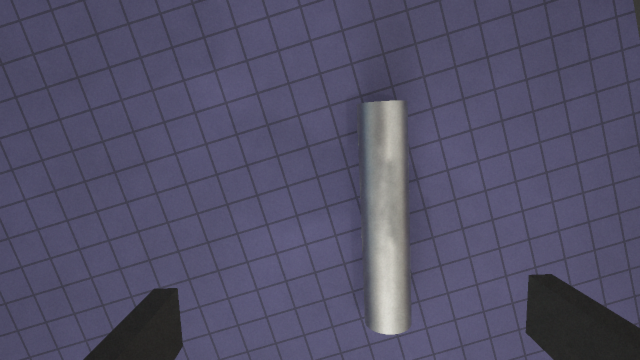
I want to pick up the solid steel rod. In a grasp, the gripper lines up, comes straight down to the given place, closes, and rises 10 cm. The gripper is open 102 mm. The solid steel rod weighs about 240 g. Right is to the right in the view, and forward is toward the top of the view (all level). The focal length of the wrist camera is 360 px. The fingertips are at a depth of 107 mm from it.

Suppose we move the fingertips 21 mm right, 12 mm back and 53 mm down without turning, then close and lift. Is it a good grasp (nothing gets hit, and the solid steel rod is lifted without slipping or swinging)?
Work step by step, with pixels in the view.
Open fingertips: [274, 278] and [501, 269]
Their height above the table: 6 mm
Way in: clear.
The fingers overlap it by 15 mm from their tips.
Width at the pads: 20 mm
Once gripped, the pads press on it head-on.
Weight: about 240 g
Center of mass: [385, 216], 28 mm horizontally from the middle of where it's gripped
The pads can hold that.
Answer: Yes

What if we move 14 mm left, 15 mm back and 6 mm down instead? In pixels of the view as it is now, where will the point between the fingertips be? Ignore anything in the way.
[308, 344]

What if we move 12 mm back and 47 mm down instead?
[341, 280]

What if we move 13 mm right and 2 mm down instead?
[395, 304]
